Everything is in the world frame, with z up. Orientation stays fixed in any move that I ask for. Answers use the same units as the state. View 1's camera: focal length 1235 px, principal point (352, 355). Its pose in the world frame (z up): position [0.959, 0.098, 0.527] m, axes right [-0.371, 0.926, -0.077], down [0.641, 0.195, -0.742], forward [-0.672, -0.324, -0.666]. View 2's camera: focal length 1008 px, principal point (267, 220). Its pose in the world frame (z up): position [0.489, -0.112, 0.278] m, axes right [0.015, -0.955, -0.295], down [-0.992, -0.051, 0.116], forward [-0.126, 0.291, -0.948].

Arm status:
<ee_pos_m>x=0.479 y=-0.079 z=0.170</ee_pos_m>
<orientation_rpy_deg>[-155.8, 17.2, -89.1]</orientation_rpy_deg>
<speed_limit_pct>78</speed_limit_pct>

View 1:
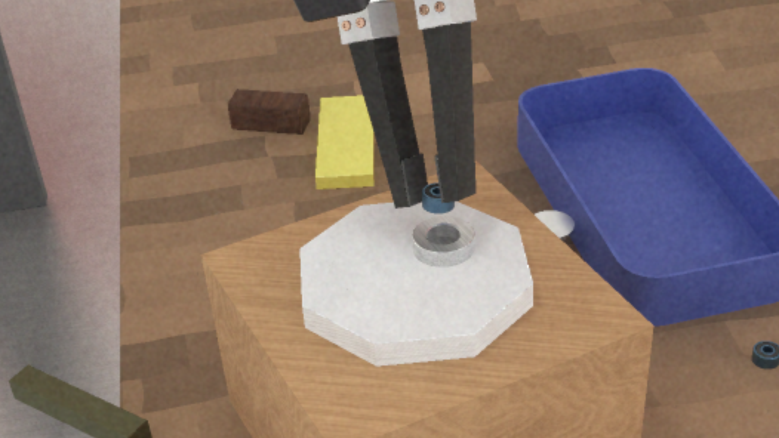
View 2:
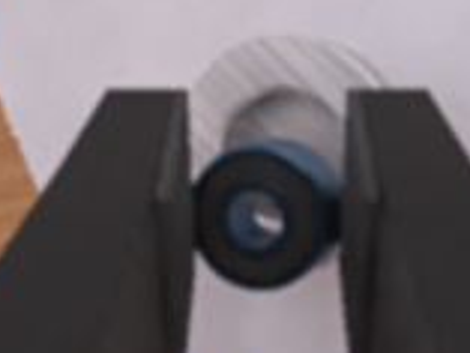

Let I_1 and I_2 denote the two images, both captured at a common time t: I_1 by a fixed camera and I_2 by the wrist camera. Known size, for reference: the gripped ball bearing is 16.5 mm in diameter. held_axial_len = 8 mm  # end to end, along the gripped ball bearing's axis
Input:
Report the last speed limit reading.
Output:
78%

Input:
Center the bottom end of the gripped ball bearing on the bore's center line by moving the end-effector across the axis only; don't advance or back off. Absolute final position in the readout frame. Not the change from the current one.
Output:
x=0.484 y=-0.075 z=0.170
